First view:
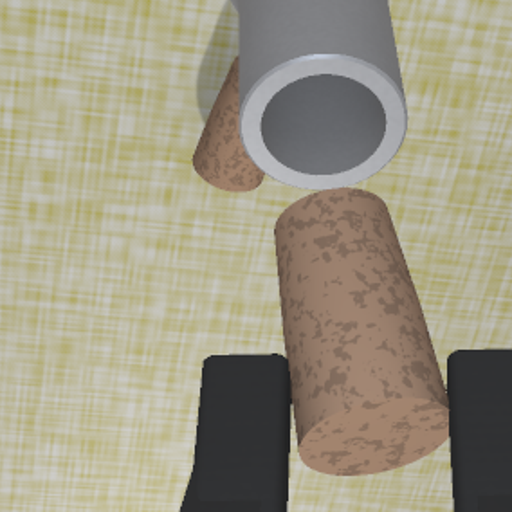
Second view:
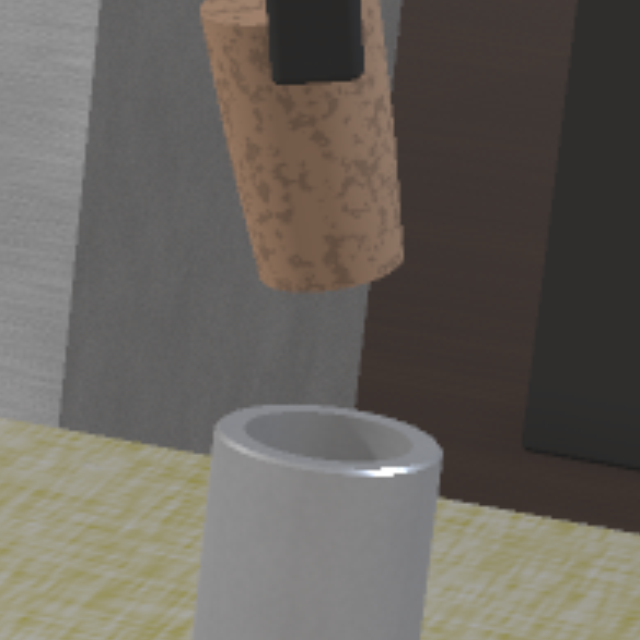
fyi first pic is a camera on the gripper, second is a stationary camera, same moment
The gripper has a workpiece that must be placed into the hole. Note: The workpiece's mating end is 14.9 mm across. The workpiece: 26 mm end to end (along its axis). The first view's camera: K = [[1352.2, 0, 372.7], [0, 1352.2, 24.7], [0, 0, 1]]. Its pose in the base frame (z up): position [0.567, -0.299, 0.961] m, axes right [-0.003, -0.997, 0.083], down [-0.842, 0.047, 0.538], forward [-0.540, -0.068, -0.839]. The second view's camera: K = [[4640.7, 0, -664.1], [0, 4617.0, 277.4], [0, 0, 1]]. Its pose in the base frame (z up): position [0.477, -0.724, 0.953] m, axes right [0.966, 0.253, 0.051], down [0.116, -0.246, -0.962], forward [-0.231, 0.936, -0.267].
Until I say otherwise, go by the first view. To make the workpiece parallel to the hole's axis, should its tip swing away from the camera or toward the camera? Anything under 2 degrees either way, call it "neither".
away
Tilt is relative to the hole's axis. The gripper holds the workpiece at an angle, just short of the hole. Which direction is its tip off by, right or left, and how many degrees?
Left, 6 degrees
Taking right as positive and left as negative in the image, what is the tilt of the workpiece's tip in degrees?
-6°
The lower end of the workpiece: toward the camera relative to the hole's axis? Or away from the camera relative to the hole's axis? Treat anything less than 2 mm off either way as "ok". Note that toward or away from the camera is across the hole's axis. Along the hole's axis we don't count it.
ok
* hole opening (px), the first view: [323, 126]
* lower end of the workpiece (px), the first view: [331, 223]
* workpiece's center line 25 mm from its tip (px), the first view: [375, 427]
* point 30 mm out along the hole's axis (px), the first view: [339, 300]
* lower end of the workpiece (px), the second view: [331, 265]
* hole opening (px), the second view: [328, 436]
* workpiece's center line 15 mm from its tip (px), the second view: [306, 112]
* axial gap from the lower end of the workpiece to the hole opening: 16.2 mm
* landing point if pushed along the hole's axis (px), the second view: [312, 434]
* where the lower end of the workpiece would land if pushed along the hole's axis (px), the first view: [324, 135]
